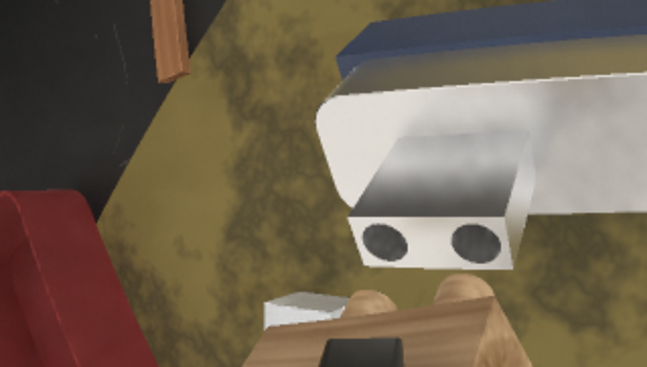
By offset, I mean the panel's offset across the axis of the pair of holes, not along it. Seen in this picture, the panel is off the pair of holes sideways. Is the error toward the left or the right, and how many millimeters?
Toward the right, 2.2 mm

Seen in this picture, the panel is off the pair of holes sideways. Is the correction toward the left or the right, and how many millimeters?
Toward the left, 2.2 mm

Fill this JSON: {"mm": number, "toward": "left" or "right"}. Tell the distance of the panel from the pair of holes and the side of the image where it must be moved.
{"mm": 2.2, "toward": "left"}

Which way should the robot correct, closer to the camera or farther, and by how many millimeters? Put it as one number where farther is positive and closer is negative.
+1.2 mm

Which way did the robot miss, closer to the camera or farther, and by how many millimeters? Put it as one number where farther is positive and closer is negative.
-1.2 mm

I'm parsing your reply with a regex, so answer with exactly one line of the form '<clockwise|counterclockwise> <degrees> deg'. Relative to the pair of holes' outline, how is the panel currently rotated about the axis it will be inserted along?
counterclockwise 14 deg

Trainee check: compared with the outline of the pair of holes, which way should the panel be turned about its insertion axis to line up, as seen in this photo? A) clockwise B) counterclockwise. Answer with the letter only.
A

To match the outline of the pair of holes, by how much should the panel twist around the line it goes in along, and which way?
Clockwise, 14°.
